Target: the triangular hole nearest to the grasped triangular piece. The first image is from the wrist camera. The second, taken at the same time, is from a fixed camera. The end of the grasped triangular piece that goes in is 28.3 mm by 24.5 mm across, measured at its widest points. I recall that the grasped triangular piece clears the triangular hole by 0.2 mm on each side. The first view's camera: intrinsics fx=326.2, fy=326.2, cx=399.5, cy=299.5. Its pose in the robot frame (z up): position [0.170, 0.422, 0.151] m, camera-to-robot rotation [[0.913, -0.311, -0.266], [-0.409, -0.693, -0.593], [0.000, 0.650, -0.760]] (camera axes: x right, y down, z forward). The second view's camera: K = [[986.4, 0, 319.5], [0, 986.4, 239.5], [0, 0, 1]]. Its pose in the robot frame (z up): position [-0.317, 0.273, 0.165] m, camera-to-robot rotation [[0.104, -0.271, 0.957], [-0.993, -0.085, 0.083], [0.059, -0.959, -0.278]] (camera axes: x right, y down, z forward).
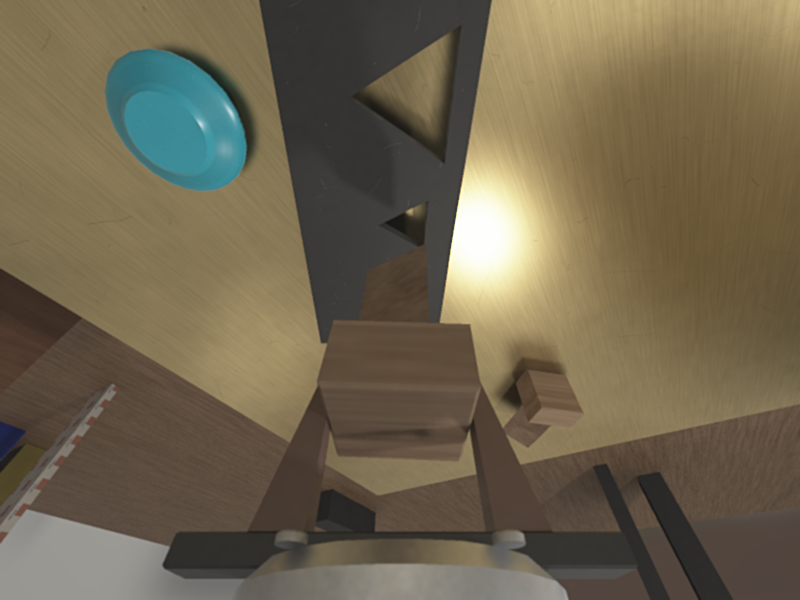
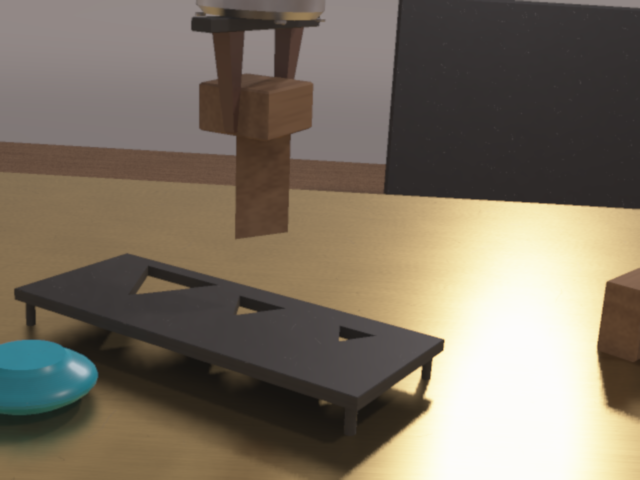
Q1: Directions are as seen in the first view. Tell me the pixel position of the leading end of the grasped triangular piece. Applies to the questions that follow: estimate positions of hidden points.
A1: (405, 271)
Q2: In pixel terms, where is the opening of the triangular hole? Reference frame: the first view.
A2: (410, 226)
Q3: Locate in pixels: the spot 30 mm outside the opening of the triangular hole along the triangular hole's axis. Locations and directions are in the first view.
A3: (411, 257)
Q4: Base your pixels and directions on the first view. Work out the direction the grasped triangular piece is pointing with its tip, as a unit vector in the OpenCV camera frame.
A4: [0.04, -0.65, 0.76]
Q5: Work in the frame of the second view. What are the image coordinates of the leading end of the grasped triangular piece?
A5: (254, 231)
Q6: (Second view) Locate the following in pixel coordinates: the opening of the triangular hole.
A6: (253, 306)
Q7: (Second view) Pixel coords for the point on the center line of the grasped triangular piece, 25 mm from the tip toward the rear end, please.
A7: (255, 181)
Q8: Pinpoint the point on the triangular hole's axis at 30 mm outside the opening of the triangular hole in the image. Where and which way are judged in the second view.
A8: (255, 248)
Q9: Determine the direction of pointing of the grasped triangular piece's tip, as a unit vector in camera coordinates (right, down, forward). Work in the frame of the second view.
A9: [-0.04, 0.95, 0.31]
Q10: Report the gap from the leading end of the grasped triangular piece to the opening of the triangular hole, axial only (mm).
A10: 39.8 mm
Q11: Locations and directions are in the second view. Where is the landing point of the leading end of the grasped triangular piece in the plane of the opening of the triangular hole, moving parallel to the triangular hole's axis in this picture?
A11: (251, 308)
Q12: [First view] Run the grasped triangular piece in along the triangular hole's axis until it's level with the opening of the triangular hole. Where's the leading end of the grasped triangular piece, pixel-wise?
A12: (404, 227)
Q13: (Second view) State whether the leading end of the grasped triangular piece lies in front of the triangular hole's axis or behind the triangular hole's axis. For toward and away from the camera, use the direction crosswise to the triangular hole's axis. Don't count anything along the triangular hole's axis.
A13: In front
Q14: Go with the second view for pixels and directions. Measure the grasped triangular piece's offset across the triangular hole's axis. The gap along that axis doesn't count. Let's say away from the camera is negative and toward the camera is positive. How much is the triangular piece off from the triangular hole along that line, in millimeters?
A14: +2.8 mm
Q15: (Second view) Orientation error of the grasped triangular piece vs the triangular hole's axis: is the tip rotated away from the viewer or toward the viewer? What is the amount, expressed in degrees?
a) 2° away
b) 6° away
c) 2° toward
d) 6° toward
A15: a
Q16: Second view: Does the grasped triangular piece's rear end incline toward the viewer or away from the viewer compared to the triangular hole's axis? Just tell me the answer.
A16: Toward
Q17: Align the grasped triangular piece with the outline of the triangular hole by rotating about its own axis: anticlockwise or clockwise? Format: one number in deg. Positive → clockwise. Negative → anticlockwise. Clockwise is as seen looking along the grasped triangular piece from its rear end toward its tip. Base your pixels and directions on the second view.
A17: 2
